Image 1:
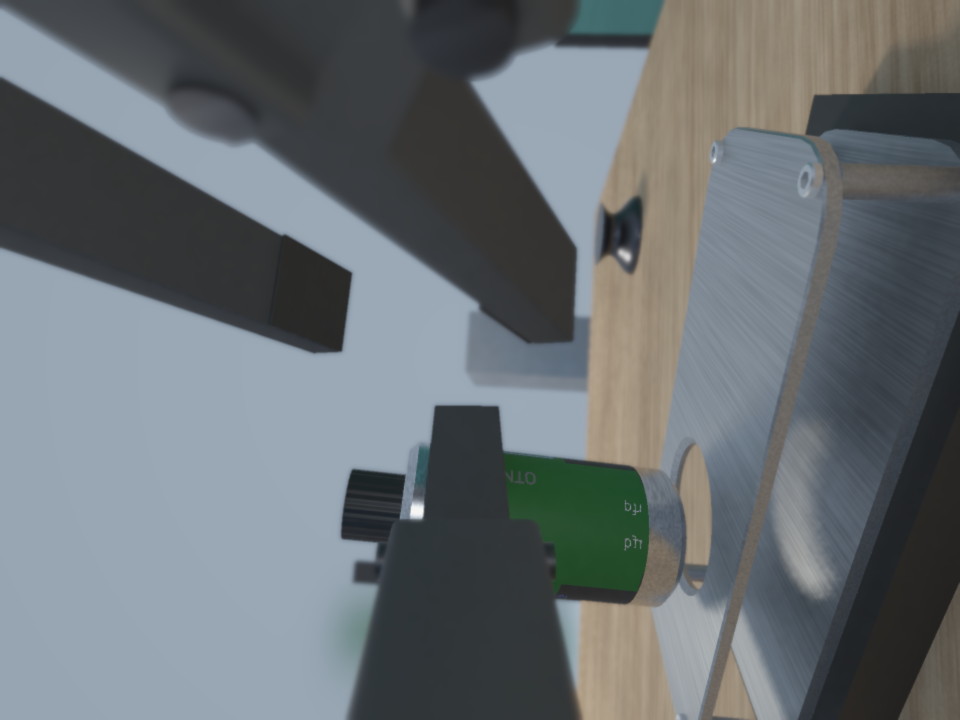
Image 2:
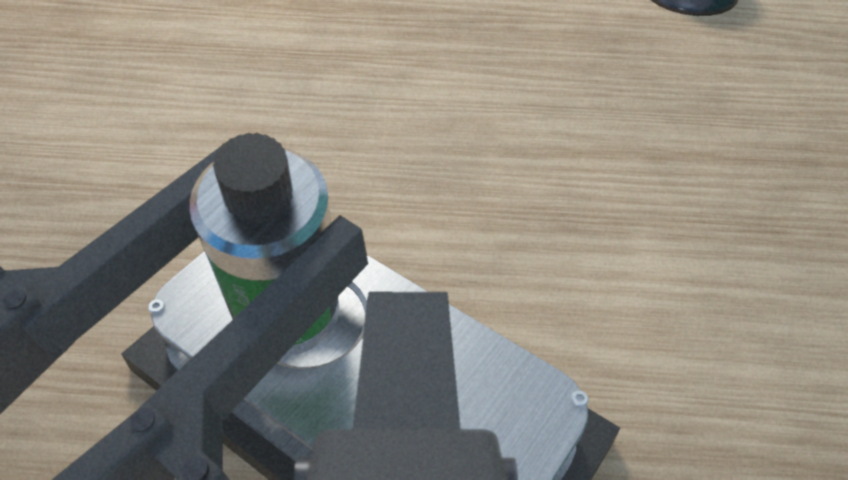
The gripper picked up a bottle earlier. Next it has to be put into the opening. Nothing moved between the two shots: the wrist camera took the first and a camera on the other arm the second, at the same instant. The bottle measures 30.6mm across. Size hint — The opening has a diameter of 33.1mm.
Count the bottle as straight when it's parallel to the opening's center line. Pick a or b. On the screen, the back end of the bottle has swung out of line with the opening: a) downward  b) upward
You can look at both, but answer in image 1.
b

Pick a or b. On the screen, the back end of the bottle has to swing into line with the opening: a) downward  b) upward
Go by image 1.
a

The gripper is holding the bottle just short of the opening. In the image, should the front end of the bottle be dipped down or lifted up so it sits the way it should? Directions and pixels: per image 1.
up

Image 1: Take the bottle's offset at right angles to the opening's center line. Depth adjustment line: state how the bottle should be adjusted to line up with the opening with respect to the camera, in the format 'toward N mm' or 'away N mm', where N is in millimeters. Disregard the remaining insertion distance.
away 2.1 mm

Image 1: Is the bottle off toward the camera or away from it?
toward

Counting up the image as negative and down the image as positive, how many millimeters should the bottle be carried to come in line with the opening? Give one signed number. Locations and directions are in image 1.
-5.5 mm

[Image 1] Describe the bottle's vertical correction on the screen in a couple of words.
Move it up

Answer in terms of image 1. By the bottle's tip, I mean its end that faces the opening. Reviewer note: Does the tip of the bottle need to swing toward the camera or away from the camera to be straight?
The tip needs to swing 10° toward the camera.

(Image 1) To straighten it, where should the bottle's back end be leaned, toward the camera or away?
It should be leaned away from the camera.
